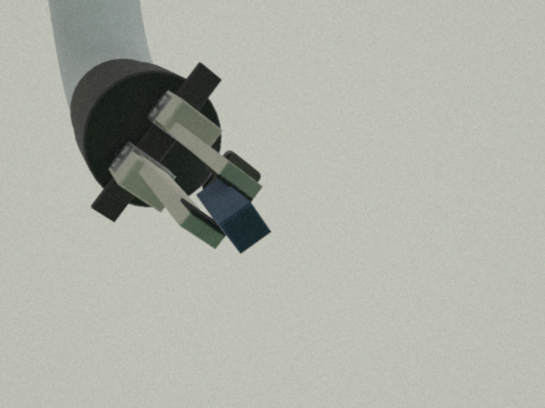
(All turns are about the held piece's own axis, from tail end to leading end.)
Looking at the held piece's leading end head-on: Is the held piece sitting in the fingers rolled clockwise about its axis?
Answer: yes
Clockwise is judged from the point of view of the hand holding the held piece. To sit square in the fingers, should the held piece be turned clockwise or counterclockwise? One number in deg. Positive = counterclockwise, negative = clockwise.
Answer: -18.3
